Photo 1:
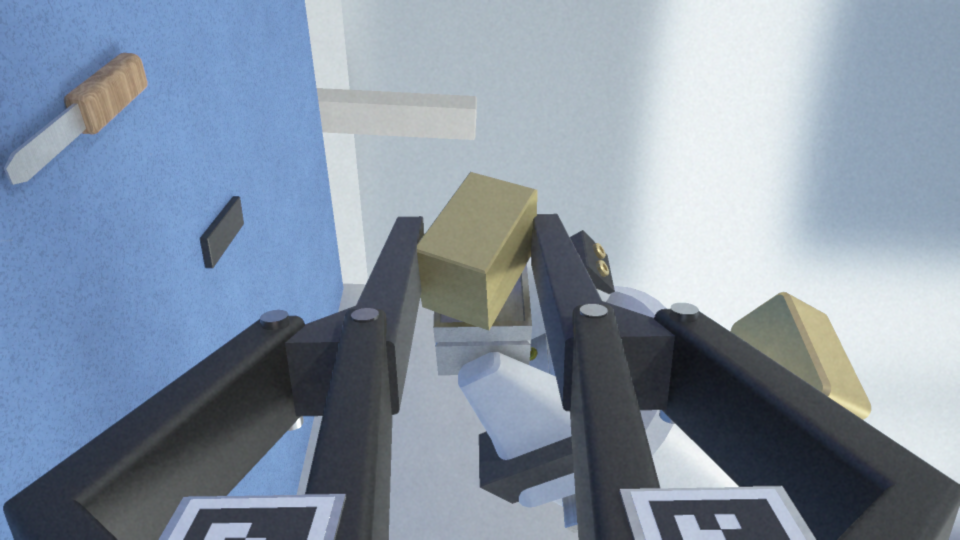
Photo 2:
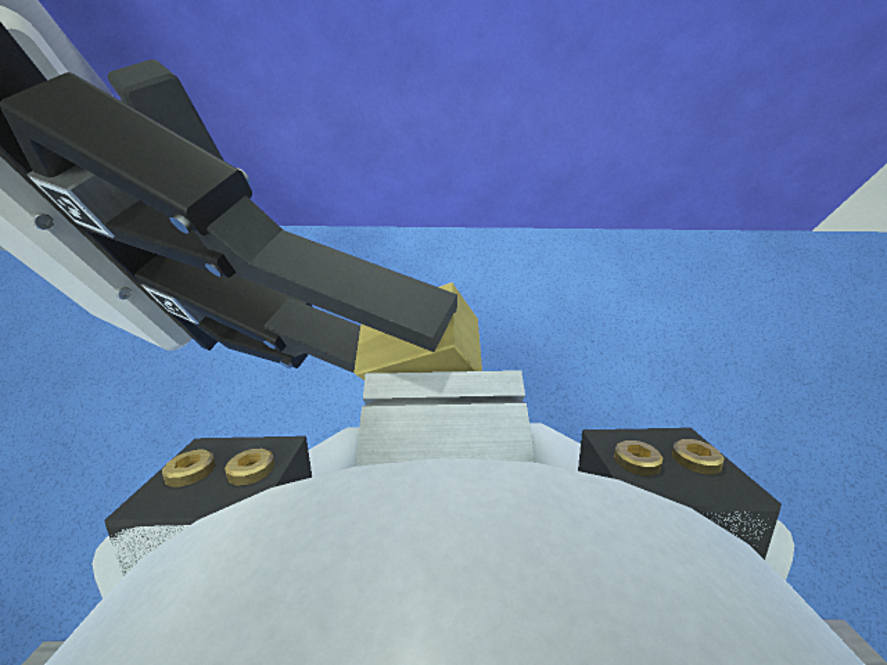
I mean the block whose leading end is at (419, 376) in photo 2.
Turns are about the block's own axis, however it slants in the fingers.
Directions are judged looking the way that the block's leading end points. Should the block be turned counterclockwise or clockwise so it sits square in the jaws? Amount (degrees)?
Counterclockwise, 26°
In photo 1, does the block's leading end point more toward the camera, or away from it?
Away
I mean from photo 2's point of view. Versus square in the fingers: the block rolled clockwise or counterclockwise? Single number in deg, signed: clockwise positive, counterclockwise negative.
-26
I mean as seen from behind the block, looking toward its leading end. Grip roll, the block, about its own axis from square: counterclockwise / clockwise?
Clockwise
